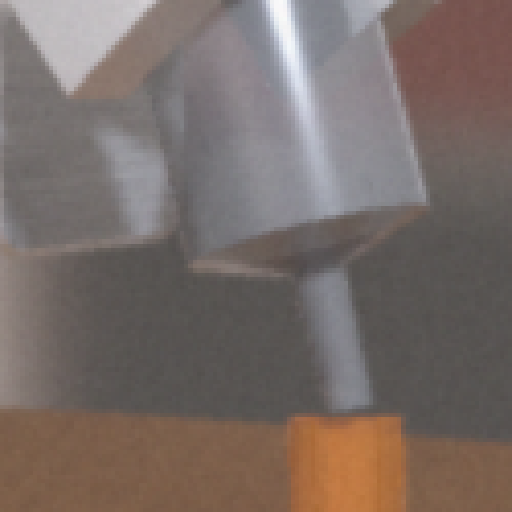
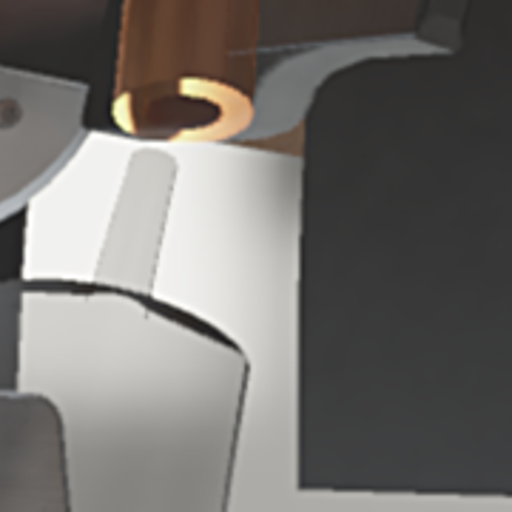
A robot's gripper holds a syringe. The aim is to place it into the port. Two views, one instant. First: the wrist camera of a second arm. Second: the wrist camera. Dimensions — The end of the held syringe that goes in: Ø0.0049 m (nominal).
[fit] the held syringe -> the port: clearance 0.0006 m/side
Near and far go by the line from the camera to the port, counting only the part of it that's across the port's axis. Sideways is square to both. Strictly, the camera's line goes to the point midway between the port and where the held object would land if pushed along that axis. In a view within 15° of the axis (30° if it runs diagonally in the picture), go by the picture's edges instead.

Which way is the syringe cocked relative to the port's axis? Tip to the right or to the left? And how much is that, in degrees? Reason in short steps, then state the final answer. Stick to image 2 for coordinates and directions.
Tip at [154, 160]
20 mm back along its center line: [96, 403]
If it were straight, that would be at [150, 414]
The difference has a component of 53.0 px to the left
At about 13.21 px/mm, that's 53.0 / 13.21 = 4.0 mm
Its back end leans asin(4.0 / 20) = 12° that way, so its tip points to the right
Answer: Right, 12 deg
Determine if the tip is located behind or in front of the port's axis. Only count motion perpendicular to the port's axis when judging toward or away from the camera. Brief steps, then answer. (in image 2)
Image 2: tip at [154, 160], port at [183, 113]
Image 1: tip at [350, 408], port at [345, 418]
Let g be the gap along the axis, d the offset away from image 2's camera, and s the offset to the right in image 2
s ≈ -2.0 mm
In image 2 it looks 3.7 mm out along the axis: 0.9 g + 0.44 d = 3.7
In image 1 it looks 0.9 mm out along the axis: 1.0 g - 0.03 d + 0.01 s = 0.9
Solving: g = 1.1 mm, d = 6.1 mm
Answer: Behind
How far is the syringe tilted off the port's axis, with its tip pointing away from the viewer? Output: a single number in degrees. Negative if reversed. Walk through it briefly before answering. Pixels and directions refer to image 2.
If it were straight, the syringe would be seen about 66° from end-on
It's seen about 61° from end-on
Its back end leans 66 - 61 = 5° toward the viewer, so its tip points away from the viewer
Answer: 5
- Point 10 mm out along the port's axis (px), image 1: [343, 311]
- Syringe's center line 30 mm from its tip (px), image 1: [270, 84]
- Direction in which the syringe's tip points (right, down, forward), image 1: [0.24, 0.96, 0.14]
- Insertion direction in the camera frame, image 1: [0.02, 0.99, 0.15]
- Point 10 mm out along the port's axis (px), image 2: [178, 240]
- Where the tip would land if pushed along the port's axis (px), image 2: [155, 147]
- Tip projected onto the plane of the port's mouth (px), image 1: [350, 420]
